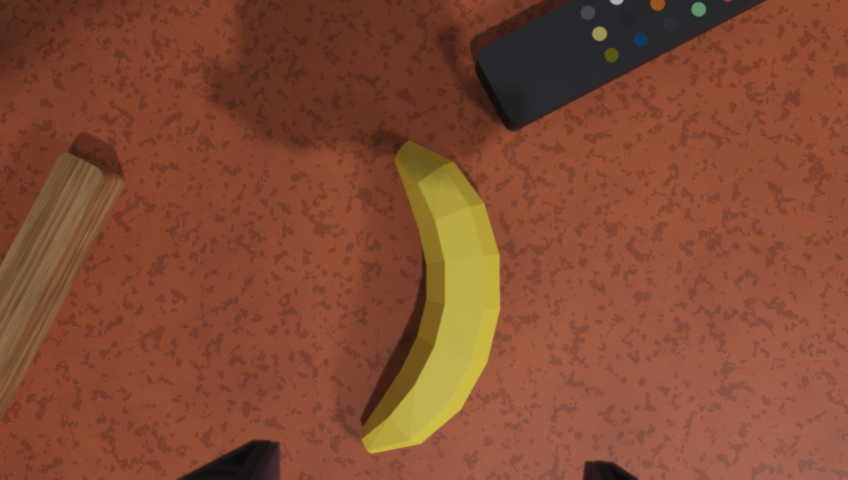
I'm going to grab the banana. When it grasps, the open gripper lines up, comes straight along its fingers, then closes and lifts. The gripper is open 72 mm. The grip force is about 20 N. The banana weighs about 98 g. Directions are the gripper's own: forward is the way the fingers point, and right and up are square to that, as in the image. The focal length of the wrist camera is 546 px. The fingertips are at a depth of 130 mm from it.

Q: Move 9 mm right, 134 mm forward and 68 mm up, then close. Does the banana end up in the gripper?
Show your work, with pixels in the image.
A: Open fingertips: (386, 152) and (545, 159)
Their height above the table: 35 mm
Way in: clear.
Between the pads: nothing. They close 10 mm short of it.
Answer: No

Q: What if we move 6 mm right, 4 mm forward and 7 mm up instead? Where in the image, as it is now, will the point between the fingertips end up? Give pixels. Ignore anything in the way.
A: (458, 435)

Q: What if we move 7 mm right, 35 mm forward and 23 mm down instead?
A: (454, 468)
